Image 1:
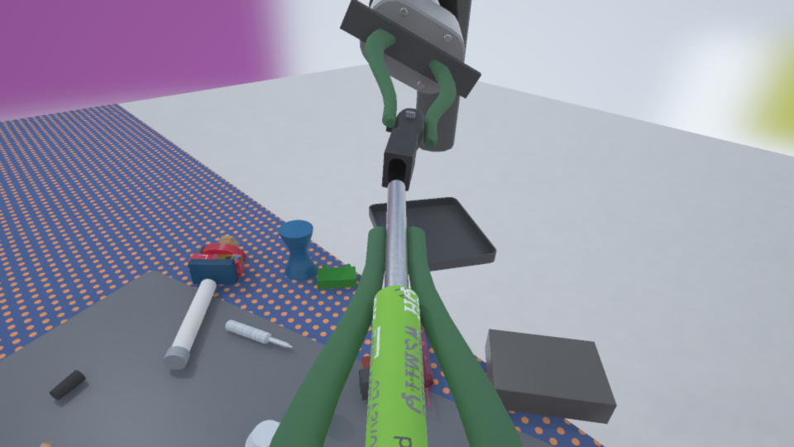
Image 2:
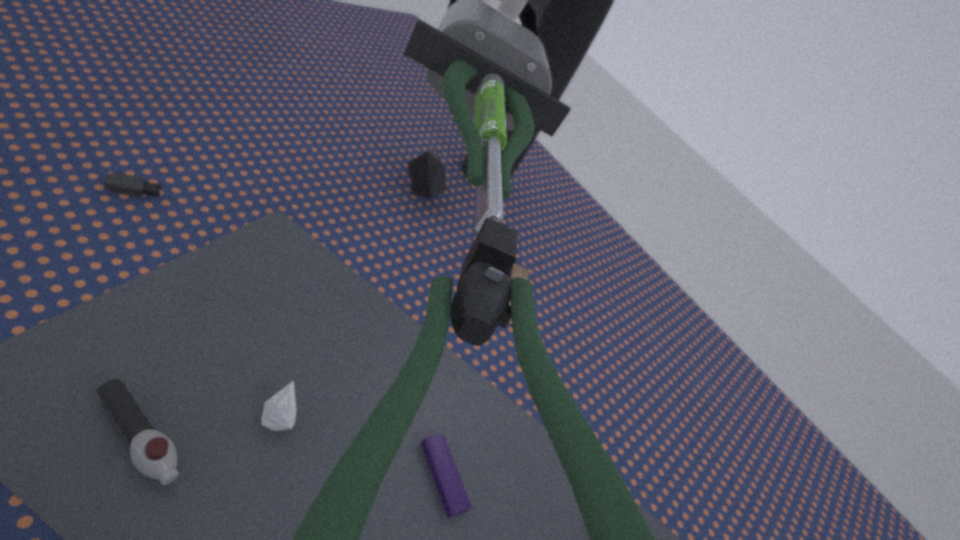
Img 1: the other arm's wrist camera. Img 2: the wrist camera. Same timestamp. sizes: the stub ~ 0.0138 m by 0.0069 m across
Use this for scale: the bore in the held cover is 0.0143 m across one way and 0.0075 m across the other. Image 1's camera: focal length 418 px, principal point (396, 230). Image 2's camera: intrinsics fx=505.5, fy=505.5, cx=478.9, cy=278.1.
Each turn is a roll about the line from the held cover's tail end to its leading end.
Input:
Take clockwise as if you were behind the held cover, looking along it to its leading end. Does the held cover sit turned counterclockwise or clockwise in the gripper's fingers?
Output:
clockwise

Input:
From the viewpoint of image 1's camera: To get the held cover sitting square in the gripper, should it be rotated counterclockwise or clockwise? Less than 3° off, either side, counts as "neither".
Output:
clockwise

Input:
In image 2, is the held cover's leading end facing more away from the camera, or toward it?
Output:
away
